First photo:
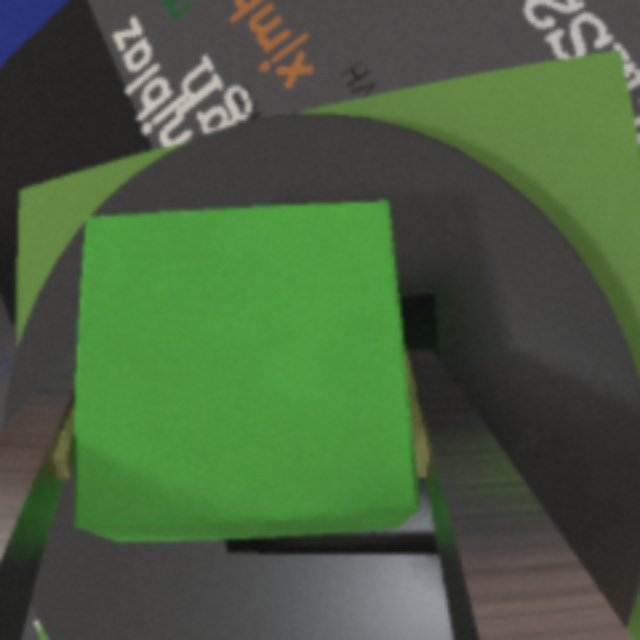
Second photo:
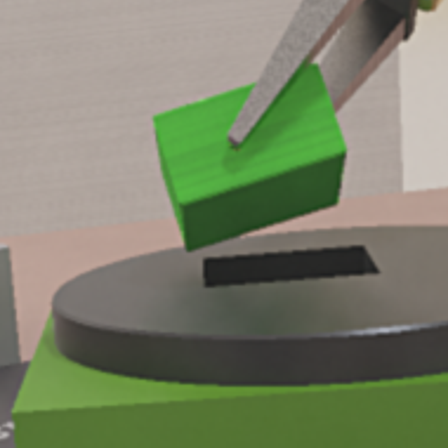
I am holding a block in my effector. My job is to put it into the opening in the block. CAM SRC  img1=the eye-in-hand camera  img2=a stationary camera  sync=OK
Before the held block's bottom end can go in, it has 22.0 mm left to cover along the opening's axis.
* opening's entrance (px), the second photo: [287, 265]
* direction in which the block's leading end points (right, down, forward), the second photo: [0.27, 0.94, -0.19]
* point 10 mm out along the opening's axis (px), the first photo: [305, 433]
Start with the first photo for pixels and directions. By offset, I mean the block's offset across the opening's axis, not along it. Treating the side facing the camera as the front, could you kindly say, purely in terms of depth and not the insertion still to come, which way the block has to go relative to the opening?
Toward the front
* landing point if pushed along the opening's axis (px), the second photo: [266, 270]
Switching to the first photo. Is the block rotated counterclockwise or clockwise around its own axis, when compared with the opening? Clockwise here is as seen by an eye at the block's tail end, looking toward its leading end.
counterclockwise
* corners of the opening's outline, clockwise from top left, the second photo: [202, 257], [363, 244], [381, 273], [203, 287]
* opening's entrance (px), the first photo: [323, 432]
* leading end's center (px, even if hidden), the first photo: [251, 403]
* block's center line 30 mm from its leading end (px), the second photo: [236, 124]
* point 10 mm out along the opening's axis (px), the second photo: [285, 236]
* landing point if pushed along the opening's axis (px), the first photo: [298, 402]
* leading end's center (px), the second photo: [263, 205]
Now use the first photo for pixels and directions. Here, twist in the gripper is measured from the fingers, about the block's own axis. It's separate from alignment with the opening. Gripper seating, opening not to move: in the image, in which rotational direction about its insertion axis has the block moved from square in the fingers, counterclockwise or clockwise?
Counterclockwise
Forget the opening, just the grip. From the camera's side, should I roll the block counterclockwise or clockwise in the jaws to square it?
clockwise
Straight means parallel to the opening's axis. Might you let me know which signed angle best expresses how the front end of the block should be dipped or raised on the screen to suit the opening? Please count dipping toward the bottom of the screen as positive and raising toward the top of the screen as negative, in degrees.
-14°
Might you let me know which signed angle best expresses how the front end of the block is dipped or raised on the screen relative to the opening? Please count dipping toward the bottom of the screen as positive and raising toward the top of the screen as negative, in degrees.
+14°
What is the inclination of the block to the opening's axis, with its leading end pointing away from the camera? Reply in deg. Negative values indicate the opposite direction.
26
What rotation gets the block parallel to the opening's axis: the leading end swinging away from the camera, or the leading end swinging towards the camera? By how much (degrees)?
towards, 26 degrees
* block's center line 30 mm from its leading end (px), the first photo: [238, 356]
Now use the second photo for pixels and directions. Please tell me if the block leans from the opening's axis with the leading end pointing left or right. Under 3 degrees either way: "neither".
right
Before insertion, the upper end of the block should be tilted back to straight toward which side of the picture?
Right
